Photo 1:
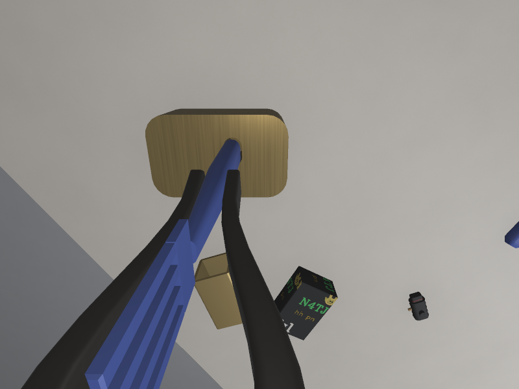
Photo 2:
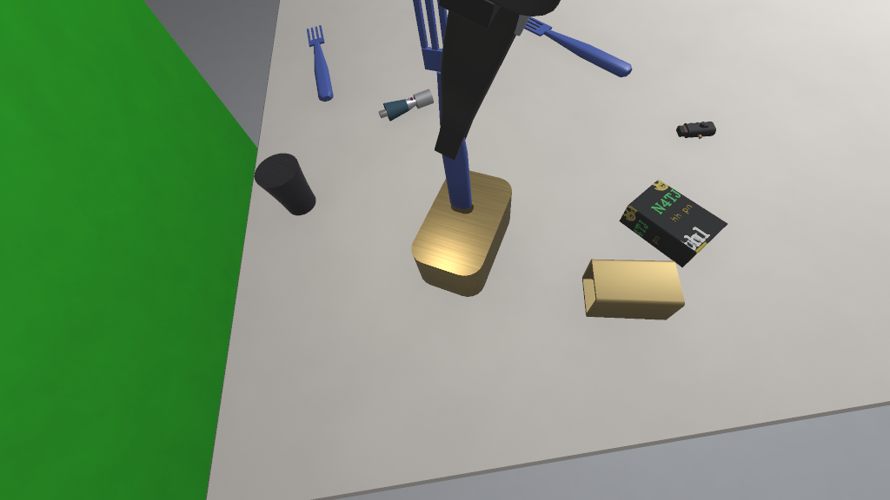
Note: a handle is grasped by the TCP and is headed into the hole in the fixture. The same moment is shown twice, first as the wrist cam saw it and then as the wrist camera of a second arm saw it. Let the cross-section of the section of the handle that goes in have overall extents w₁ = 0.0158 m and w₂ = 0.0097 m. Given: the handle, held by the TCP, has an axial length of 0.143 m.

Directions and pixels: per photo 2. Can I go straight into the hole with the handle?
Yes. It's lined up and straight, so guide it straight in.
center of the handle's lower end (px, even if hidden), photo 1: (232, 151)
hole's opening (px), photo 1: (232, 151)
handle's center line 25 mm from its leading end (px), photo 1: (227, 163)
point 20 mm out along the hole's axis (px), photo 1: (228, 160)
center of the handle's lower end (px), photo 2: (461, 205)
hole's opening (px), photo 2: (462, 206)
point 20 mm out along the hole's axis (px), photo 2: (459, 189)
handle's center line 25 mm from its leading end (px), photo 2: (458, 182)
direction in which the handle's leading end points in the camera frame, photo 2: [0.11, 0.48, 0.87]
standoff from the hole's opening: 1.2 mm
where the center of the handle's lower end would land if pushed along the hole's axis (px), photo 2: (461, 206)
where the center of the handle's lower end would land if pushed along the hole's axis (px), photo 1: (232, 150)
